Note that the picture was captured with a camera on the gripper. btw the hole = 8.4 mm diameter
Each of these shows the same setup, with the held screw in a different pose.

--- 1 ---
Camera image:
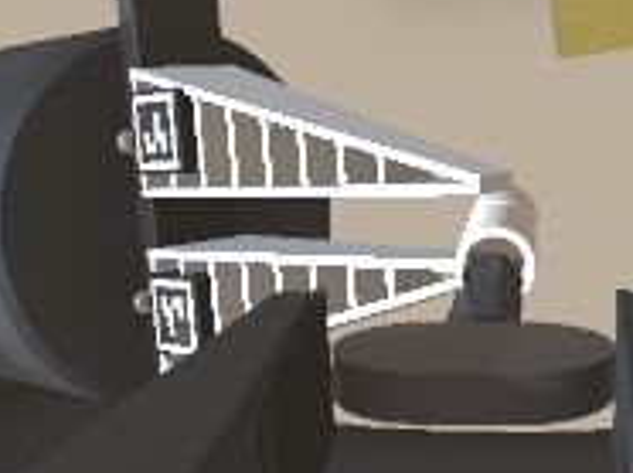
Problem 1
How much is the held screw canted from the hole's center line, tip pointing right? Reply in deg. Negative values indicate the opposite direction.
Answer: 0

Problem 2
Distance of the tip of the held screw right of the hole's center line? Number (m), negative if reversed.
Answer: 0.0001
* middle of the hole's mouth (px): [494, 266]
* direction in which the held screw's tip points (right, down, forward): [0.03, -0.17, 0.98]

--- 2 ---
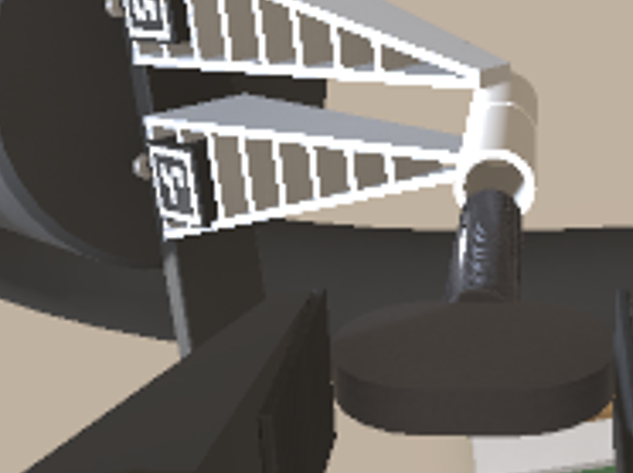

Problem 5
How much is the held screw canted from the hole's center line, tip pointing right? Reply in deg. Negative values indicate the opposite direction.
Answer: 0

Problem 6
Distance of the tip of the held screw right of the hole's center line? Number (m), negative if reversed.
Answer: 0.0000
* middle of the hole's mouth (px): [494, 187]
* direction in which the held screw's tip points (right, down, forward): [0.03, -0.36, 0.93]

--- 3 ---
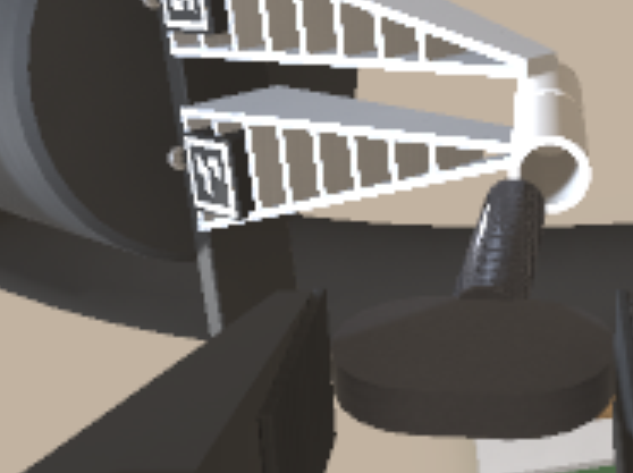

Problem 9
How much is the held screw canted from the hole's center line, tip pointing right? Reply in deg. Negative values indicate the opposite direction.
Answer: 4

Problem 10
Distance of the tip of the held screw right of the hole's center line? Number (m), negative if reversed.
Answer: -0.0043
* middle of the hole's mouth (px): [549, 174]
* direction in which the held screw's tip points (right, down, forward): [0.10, -0.39, 0.91]
